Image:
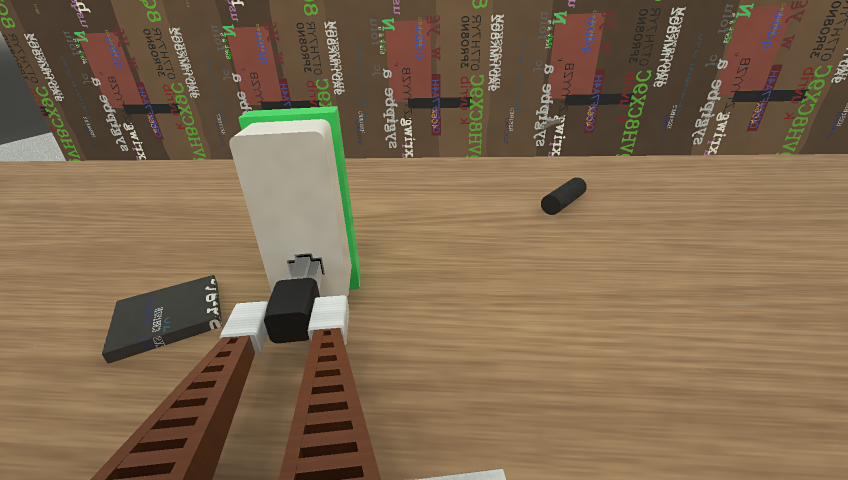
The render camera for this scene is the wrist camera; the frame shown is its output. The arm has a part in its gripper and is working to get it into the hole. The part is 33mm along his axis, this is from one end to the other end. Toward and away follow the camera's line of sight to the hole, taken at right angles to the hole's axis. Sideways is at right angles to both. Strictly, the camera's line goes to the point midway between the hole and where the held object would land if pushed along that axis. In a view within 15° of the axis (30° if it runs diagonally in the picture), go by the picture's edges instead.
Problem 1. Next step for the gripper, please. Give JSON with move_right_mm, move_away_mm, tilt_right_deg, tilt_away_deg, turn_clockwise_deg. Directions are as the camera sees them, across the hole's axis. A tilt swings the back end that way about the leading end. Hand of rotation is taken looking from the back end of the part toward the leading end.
{"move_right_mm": 0.1, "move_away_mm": 0.1, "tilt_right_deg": 0, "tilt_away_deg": 0, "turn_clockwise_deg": 0}

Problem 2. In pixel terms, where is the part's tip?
(305, 269)

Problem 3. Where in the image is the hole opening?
(306, 267)

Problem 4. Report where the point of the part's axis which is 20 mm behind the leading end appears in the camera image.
(296, 301)

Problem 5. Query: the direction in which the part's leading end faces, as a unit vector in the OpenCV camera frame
[-0.11, -0.48, 0.87]

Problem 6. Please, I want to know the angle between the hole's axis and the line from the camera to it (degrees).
34°

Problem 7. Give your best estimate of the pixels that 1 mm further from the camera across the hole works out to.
2.2

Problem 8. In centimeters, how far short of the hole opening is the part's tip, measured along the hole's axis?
0.11 cm

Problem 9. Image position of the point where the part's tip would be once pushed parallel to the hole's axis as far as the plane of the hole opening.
(306, 267)
